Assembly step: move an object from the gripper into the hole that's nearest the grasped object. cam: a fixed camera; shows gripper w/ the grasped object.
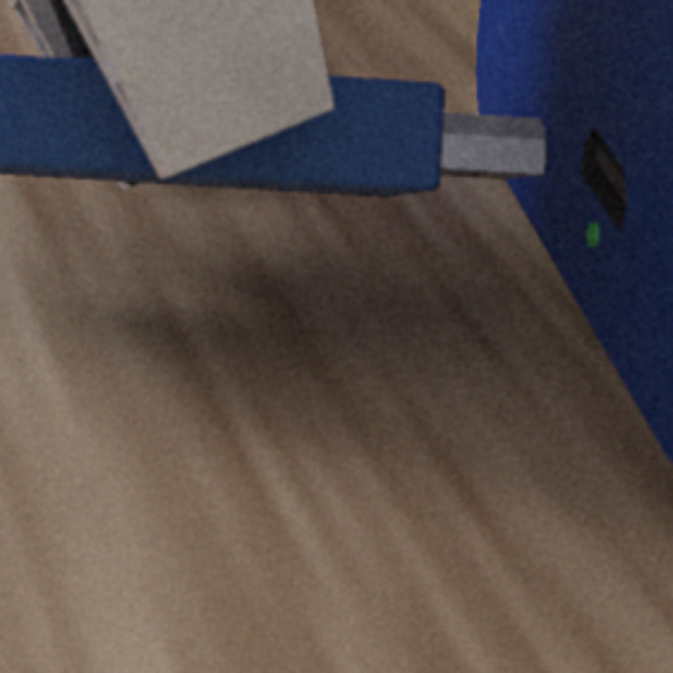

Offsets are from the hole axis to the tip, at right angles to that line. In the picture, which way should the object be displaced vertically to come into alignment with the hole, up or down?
Down
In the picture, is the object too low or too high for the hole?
It's too high in the picture.
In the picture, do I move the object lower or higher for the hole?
Move it lower in the picture.
